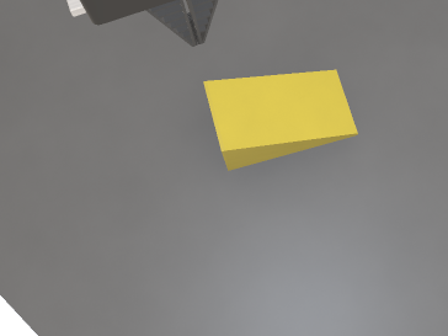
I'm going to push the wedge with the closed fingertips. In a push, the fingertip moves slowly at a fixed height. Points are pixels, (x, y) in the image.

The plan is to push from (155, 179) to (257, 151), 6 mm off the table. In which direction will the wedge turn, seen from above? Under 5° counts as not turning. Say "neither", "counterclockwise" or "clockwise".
counterclockwise

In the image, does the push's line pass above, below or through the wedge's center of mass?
Below it

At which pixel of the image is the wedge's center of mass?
(264, 117)

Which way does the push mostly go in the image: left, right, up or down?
right
